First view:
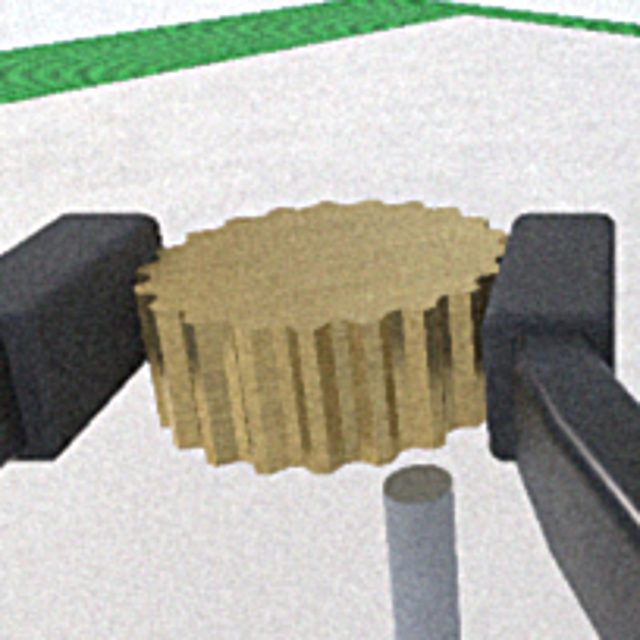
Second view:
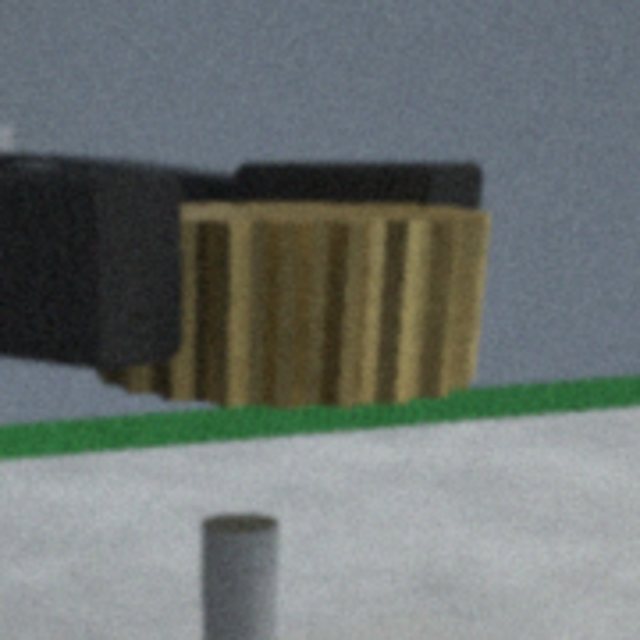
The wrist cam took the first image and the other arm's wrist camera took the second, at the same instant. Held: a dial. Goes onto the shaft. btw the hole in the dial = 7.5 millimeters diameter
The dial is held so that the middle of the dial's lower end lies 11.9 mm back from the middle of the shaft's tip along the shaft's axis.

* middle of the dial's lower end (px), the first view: (344,380)
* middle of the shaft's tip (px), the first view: (417,483)
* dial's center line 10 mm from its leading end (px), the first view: (334,286)
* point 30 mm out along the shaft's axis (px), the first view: (399,207)
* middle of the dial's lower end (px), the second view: (283,375)
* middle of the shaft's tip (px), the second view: (239,522)
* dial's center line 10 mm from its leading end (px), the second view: (288,253)
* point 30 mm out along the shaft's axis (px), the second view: (238,148)
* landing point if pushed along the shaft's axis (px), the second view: (281,508)
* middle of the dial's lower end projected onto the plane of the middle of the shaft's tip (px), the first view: (354,483)
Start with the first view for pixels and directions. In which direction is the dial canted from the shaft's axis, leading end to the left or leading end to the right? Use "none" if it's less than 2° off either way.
none
